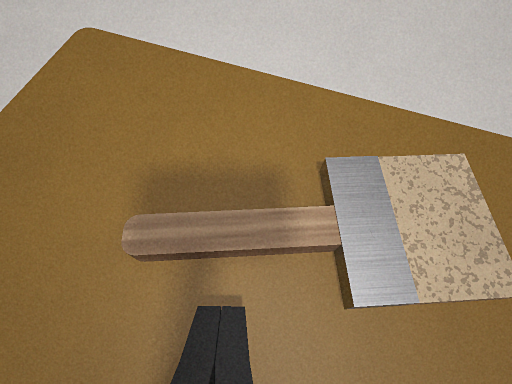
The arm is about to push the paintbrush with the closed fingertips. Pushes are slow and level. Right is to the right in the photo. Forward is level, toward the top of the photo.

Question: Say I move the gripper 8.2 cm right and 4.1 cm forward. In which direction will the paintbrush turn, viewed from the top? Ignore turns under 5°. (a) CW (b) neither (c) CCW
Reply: c
